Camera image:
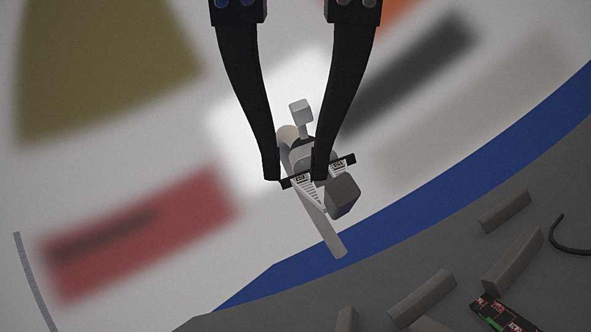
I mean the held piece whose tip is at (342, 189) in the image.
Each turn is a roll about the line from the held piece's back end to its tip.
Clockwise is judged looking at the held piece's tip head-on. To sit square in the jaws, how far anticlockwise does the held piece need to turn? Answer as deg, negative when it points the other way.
-10.1
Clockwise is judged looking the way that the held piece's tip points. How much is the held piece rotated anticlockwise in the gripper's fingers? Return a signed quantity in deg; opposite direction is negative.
-10.1
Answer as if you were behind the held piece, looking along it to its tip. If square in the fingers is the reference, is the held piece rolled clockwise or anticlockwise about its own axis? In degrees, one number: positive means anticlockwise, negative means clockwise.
-10.1
